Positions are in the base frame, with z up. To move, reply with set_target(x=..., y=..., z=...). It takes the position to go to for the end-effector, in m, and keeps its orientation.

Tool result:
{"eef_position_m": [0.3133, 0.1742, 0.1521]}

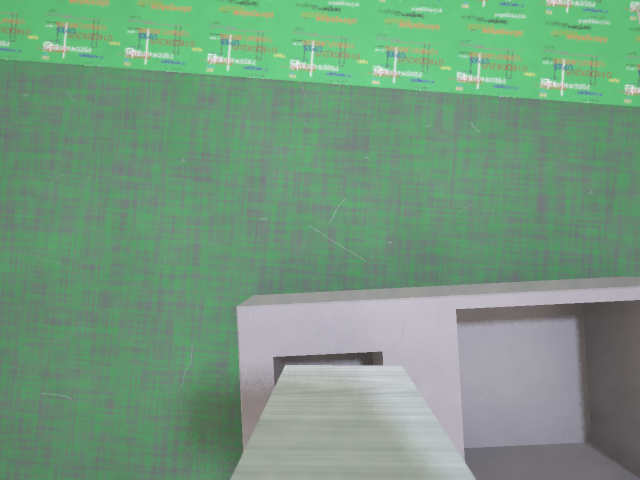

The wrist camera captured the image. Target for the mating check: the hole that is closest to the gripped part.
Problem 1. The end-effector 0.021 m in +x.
set_target(x=0.3343, y=0.1742, z=0.1521)
